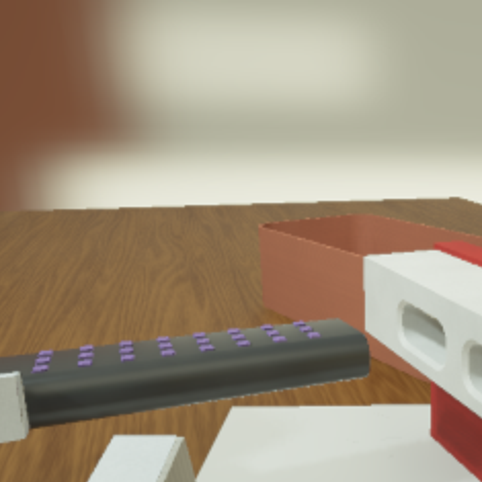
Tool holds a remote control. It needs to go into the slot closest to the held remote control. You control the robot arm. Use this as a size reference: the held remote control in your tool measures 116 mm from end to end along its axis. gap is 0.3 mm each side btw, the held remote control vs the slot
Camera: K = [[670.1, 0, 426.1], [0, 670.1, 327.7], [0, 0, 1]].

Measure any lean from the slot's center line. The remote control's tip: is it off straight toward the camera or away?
Toward, by 2°.
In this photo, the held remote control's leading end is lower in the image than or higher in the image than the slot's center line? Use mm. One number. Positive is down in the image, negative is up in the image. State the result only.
0.9
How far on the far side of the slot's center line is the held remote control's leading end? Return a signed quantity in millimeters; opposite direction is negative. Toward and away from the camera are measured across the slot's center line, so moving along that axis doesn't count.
-2.8
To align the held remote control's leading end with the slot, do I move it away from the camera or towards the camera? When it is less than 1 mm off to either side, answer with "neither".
Away
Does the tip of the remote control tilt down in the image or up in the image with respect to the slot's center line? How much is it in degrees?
Down, 1°
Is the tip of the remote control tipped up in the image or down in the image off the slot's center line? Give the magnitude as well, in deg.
Down, 1°
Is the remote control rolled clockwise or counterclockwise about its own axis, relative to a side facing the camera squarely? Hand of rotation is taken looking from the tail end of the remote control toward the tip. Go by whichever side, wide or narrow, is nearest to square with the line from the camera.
Clockwise
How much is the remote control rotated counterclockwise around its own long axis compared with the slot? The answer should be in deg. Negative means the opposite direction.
5
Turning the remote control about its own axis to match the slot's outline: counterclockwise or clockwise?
Clockwise
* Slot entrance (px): [419, 333]
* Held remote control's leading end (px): [352, 346]
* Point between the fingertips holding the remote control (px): [30, 394]
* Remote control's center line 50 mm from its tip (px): [214, 364]
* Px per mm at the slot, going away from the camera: 1.1
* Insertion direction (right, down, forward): [0.89, -0.13, 0.44]
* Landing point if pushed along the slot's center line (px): [423, 335]
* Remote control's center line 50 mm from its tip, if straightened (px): [215, 366]
